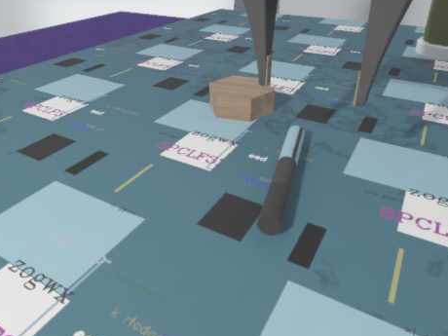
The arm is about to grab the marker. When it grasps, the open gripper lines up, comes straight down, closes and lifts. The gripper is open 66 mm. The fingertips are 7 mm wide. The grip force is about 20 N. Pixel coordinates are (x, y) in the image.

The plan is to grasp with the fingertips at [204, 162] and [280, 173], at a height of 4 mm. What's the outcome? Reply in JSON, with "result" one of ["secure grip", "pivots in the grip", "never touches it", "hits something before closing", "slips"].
{"result": "hits something before closing"}
